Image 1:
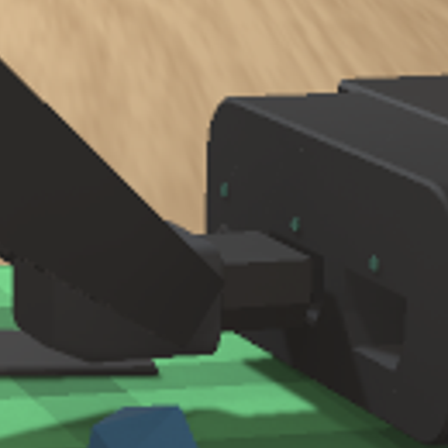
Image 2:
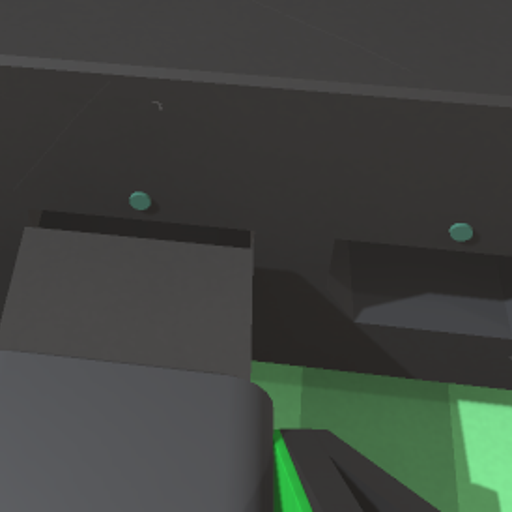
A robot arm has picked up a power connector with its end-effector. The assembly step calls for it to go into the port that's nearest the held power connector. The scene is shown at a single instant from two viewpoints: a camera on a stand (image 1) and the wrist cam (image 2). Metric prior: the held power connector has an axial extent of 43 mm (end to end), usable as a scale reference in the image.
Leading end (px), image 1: (284, 280)
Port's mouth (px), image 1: (295, 279)
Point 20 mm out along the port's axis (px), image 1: (178, 286)
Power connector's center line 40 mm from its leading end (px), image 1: (47, 295)
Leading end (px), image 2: (137, 276)
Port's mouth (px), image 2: (139, 260)
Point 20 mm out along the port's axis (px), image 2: (114, 443)
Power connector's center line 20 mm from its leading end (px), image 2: (112, 464)
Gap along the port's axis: 1.9 mm
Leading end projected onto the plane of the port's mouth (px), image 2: (139, 261)
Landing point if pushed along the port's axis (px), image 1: (295, 279)
